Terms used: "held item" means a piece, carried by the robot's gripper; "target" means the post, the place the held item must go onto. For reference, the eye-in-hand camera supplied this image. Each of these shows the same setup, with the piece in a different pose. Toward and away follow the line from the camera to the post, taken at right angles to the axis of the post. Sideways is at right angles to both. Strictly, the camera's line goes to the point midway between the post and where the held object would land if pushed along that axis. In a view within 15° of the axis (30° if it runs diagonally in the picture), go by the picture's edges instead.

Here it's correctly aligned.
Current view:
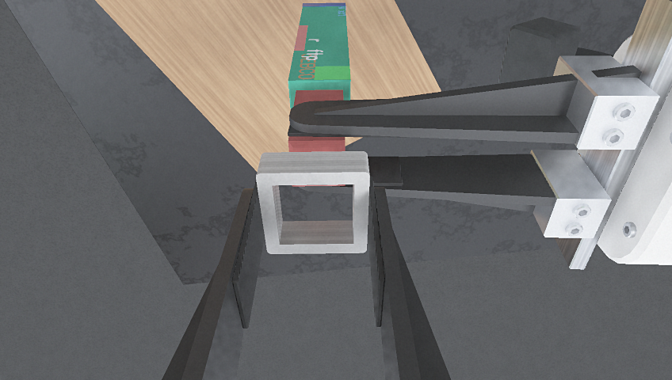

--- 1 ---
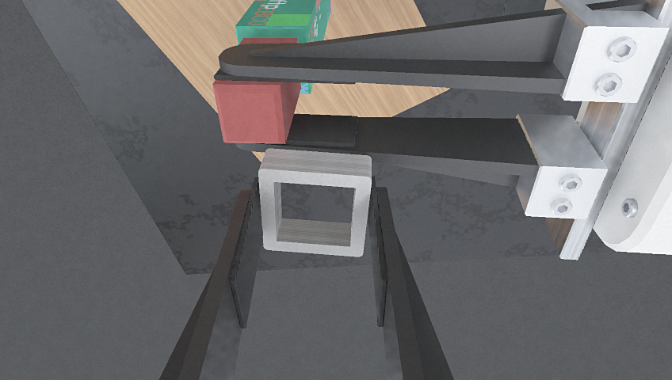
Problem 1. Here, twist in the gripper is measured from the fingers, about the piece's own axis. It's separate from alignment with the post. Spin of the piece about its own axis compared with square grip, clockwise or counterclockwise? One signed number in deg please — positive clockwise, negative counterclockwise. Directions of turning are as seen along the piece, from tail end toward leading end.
3
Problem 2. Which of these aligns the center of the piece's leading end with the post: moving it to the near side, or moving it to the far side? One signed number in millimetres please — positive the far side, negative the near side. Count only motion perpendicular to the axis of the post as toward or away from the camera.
-17.2
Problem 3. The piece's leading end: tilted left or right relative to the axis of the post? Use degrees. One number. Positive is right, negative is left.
0
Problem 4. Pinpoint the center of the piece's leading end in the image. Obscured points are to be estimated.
(317, 193)
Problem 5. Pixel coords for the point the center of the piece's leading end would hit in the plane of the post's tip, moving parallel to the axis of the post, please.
(317, 189)

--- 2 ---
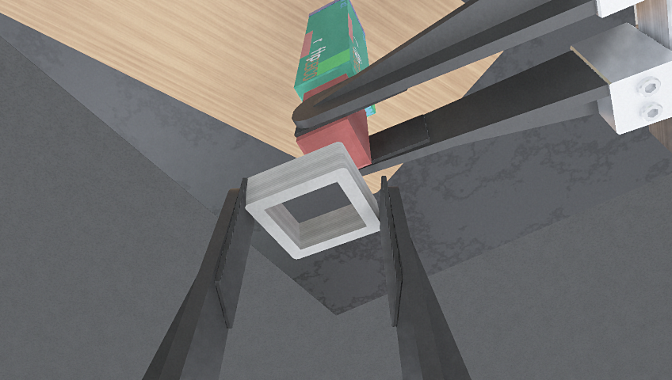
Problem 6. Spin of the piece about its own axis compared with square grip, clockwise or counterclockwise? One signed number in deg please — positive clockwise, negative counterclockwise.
-23
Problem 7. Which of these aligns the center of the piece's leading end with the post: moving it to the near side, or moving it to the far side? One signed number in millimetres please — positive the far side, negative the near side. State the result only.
-4.9
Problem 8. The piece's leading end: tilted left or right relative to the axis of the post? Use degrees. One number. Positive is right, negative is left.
-7
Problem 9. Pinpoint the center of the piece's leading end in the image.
(314, 191)
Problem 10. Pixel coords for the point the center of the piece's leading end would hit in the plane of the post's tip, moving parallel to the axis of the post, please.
(316, 167)

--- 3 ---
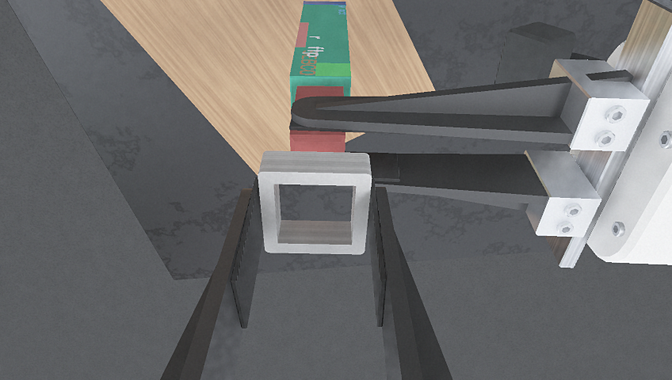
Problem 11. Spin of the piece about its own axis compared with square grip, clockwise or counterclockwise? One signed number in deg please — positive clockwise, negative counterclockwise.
2
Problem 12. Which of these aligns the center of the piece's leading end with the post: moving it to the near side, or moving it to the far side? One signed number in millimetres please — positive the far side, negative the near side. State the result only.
0.0
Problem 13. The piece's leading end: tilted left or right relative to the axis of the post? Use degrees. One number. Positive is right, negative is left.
0
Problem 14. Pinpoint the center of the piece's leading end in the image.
(316, 193)
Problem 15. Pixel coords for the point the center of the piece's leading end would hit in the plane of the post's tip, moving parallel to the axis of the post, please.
(317, 160)

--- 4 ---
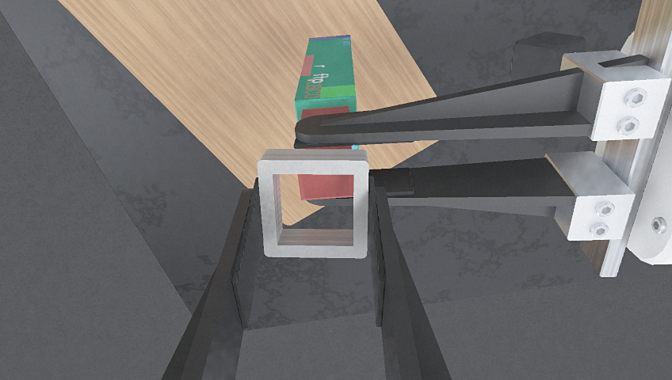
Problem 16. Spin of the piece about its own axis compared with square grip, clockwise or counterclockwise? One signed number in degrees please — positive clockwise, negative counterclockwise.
0
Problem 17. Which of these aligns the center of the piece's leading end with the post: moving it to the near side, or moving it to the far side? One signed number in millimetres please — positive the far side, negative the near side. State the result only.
-0.6
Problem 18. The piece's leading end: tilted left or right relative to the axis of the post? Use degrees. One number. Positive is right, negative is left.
3
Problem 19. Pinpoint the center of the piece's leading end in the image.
(317, 196)
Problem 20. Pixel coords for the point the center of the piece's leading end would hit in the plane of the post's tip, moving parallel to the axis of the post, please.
(318, 178)

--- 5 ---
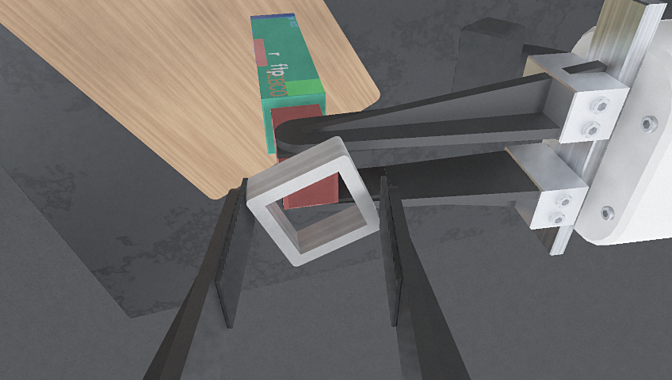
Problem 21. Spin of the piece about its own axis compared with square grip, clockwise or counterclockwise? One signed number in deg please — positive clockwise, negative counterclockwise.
-23
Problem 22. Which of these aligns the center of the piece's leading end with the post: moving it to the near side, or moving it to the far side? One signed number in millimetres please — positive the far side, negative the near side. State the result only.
1.9
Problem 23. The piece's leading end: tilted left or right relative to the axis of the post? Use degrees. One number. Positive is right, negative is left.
0
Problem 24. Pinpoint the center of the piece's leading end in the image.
(313, 193)
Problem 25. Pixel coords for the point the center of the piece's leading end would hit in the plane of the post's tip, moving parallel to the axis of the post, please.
(310, 181)

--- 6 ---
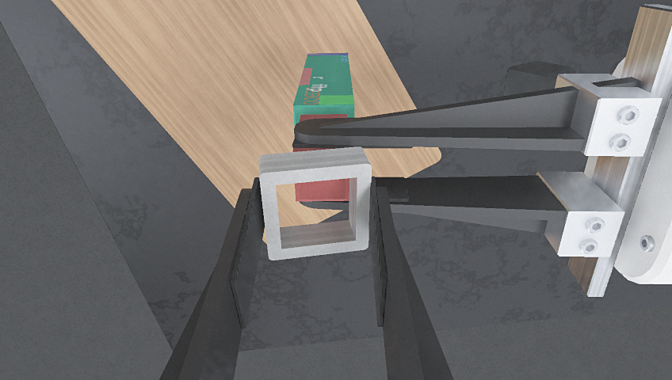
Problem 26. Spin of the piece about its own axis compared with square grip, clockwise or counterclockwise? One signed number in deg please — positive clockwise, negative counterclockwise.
0
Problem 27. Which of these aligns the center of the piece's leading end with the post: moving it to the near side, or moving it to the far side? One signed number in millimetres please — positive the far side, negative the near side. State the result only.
-0.5
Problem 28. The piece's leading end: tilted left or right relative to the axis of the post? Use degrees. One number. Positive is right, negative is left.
-10
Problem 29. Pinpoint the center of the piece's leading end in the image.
(313, 194)
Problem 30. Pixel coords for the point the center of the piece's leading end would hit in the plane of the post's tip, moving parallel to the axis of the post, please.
(314, 179)

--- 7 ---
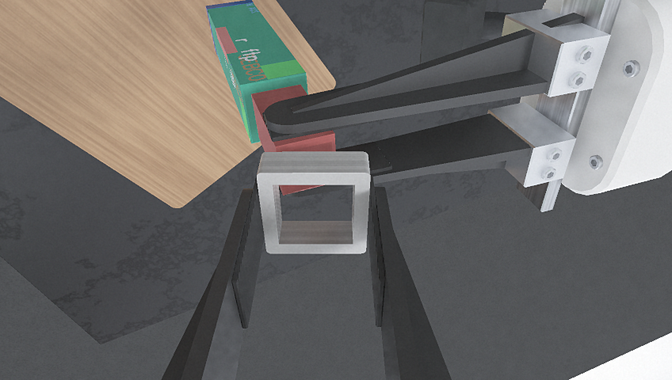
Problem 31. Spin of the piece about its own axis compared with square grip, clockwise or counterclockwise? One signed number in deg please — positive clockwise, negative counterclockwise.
1
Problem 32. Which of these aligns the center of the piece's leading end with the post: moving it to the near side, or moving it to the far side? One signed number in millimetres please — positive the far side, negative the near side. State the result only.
-5.6
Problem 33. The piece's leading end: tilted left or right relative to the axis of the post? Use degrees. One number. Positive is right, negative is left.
18
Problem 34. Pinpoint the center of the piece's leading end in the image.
(316, 193)
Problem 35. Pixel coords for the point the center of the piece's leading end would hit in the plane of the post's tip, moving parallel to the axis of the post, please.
(311, 183)
